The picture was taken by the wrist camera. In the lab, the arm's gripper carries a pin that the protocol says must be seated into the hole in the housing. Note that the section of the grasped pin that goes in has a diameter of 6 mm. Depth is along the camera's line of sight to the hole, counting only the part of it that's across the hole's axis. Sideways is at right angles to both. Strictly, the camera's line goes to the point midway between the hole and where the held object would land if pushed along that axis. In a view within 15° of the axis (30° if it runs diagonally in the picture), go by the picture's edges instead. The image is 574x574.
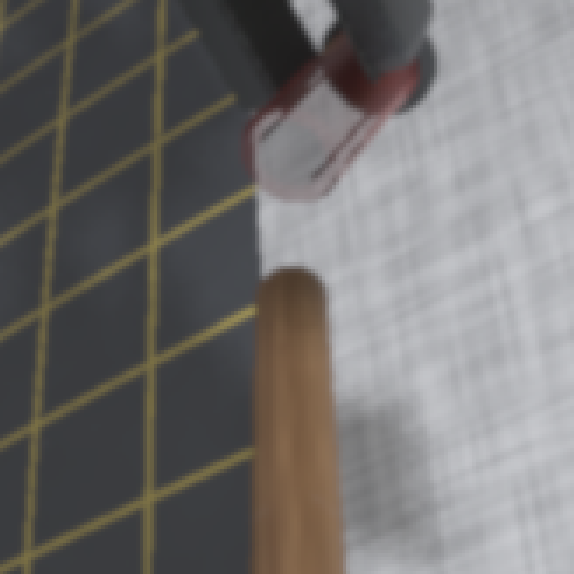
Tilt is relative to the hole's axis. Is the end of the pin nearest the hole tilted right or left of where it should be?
left
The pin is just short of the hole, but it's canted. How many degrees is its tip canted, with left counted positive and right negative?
+16°
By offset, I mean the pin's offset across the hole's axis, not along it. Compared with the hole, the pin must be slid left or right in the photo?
Left
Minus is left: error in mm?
8.0 mm
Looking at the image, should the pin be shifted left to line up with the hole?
Yes
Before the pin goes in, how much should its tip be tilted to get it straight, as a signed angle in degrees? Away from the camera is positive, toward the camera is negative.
-15°
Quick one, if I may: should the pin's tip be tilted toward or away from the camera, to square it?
Toward
